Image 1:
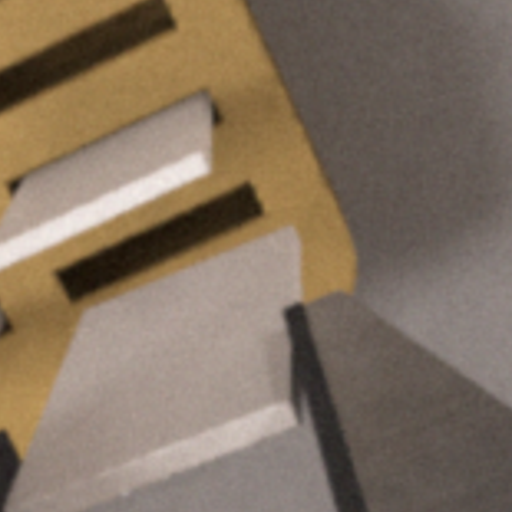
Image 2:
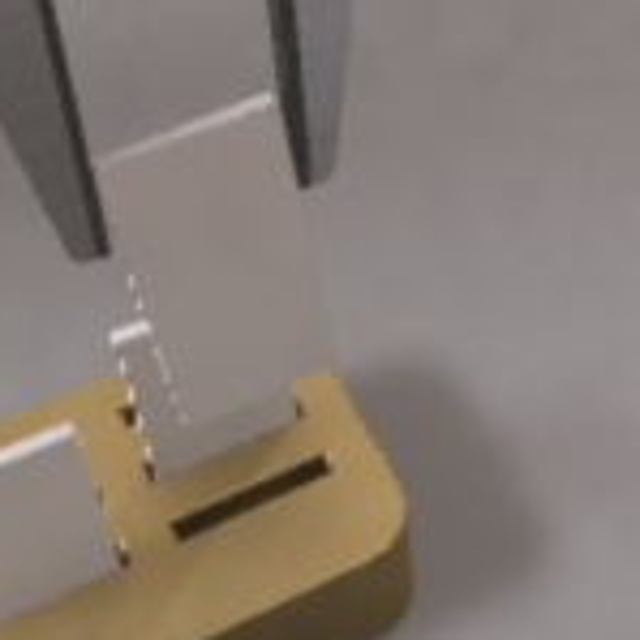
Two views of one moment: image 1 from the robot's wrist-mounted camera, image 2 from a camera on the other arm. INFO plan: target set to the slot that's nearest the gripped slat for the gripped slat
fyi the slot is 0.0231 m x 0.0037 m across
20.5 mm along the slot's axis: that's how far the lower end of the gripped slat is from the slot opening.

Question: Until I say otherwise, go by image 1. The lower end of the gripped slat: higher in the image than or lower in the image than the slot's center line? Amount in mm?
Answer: 2 mm higher

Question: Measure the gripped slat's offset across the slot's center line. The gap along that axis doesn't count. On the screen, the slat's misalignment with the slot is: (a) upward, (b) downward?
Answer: (a) upward

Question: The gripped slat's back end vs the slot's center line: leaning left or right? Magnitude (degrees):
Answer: 3 deg left

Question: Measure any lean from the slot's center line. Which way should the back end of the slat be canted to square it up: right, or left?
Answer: It should be canted right.

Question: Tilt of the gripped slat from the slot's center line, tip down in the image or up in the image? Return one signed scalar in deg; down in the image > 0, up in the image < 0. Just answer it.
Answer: -1

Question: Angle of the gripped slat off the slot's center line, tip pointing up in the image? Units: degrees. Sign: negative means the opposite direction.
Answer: 1

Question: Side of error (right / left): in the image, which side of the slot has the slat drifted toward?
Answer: Right

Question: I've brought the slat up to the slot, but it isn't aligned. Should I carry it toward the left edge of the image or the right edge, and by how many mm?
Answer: The left edge, 4 mm

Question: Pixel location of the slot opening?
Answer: (159, 244)

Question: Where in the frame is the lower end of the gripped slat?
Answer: (191, 277)

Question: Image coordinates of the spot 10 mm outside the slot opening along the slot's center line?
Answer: (156, 267)

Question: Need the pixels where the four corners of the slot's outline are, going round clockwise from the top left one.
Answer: (54, 274), (251, 183), (265, 214), (69, 303)

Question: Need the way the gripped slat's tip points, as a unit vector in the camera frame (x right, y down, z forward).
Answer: [0.09, -0.34, 0.94]

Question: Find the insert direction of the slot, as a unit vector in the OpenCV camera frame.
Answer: [0.05, -0.32, 0.95]

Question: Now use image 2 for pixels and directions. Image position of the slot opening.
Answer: (253, 494)

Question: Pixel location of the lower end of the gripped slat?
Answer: (261, 392)

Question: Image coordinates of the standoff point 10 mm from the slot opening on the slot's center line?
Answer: (243, 452)

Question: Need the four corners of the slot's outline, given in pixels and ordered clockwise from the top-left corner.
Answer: (169, 520), (324, 450), (334, 469), (178, 540)

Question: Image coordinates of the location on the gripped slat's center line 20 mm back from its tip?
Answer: (232, 294)

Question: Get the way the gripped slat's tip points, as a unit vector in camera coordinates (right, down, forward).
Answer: [0.07, 0.72, 0.69]

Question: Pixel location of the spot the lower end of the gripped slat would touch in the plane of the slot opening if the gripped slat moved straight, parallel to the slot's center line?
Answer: (280, 482)

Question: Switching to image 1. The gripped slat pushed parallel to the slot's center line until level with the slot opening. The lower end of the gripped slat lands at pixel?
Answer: (194, 228)

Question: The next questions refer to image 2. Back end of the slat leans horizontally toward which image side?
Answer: Left

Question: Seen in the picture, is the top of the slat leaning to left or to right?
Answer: left
